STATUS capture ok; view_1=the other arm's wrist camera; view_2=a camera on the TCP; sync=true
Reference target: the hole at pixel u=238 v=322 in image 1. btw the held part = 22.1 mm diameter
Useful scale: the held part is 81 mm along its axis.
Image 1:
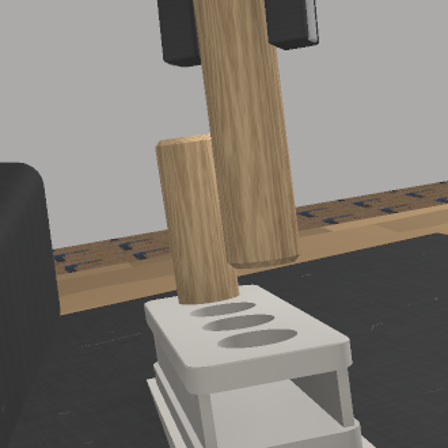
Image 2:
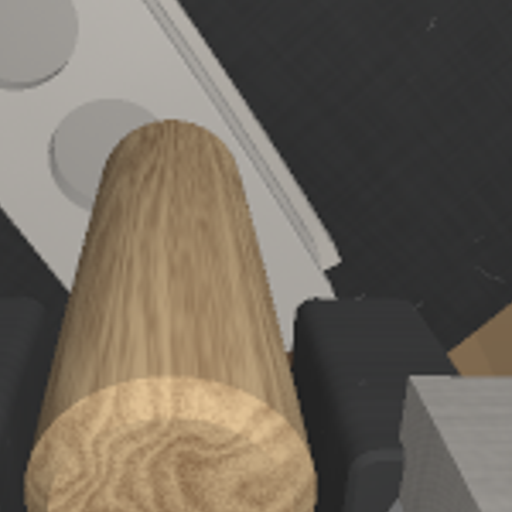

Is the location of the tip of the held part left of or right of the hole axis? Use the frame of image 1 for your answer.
Right
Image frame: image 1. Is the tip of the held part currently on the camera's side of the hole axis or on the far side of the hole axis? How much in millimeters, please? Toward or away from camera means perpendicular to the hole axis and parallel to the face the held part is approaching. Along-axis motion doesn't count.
Camera's side, 3.5 mm
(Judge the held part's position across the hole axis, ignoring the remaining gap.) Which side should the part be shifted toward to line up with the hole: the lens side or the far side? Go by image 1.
the far side
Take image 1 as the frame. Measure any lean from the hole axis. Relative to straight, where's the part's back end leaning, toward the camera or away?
It's leaning away from the camera.
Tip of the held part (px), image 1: [264, 264]
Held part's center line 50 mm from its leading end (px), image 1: [243, 94]
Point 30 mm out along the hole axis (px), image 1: [224, 224]
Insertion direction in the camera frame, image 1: [0.13, 0.98, 0.16]
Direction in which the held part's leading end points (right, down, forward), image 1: [0.12, 0.98, 0.13]
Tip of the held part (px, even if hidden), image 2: [171, 183]
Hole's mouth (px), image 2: [110, 158]
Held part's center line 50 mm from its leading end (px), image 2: [170, 324]
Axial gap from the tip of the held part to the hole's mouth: 16.9 mm
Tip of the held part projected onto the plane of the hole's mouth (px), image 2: [170, 153]
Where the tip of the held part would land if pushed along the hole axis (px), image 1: [272, 319]
